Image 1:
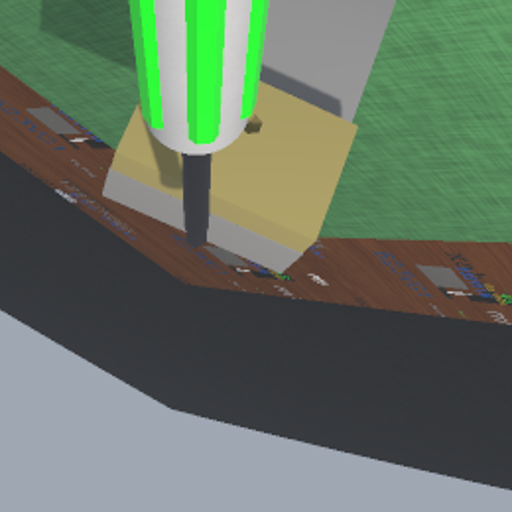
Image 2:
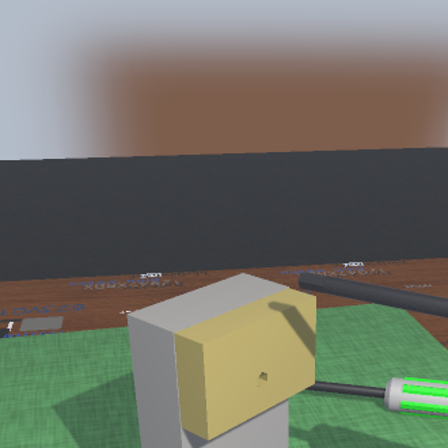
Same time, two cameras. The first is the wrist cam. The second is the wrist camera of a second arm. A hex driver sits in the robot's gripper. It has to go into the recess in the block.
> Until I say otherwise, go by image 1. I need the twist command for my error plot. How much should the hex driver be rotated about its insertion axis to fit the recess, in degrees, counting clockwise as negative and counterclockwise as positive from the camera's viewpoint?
-21.6°
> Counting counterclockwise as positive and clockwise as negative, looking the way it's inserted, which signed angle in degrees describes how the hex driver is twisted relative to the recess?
21.6°
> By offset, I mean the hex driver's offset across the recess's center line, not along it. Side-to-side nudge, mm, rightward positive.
19 mm
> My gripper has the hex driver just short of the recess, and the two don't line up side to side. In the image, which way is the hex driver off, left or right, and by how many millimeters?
Left, 19 mm
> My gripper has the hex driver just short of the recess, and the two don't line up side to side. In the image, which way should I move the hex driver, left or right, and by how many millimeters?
Right, 19 mm
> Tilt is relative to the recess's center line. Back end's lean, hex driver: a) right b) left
b
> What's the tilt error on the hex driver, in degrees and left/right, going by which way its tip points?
9.9° right
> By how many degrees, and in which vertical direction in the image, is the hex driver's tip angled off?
3.6° down
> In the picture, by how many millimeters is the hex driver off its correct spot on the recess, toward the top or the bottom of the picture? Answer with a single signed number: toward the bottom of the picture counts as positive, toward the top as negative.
+39 mm
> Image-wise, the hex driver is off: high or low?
Low
